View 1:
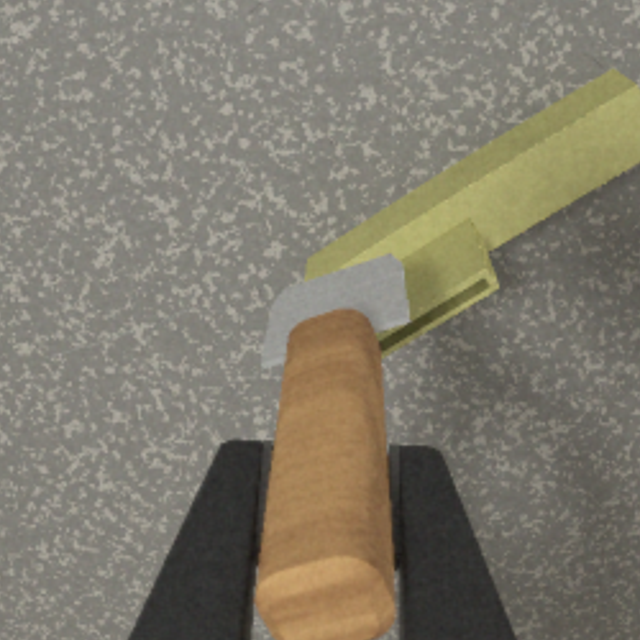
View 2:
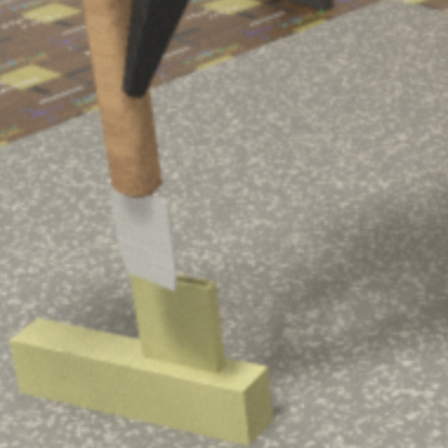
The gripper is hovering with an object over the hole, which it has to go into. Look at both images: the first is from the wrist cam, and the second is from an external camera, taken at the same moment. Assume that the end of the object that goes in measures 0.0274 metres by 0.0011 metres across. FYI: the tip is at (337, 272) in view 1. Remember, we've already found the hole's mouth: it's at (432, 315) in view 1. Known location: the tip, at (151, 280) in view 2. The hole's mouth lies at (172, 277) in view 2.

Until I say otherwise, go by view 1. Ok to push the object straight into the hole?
No. Twist the object 15 degrees anticlockwise, as seen from its tail end. Move the object 20 mm to the right and 17 mm away from the viewer. Then push it straight in.
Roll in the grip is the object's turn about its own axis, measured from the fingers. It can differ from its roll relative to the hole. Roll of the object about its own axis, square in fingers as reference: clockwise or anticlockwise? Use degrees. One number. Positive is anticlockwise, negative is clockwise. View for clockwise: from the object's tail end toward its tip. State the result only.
22
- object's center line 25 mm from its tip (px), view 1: (335, 323)
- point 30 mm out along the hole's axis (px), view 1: (444, 379)
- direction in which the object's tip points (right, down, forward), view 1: [-0.01, -0.55, 0.83]
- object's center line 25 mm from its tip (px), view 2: (141, 212)
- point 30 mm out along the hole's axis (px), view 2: (162, 199)
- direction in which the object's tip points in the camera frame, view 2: [0.01, 0.83, 0.56]
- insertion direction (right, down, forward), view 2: [0.01, 0.83, 0.56]
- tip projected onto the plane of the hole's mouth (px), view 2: (155, 313)
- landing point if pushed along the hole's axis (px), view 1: (338, 250)
